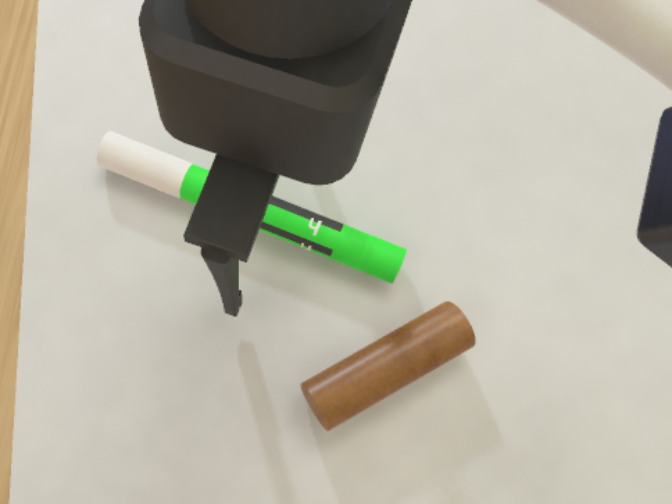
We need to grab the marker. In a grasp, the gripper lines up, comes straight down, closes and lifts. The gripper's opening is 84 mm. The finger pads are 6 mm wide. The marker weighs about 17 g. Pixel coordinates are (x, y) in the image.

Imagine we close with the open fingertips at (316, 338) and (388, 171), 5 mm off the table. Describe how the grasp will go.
It's held firmly, and lifts cleanly.
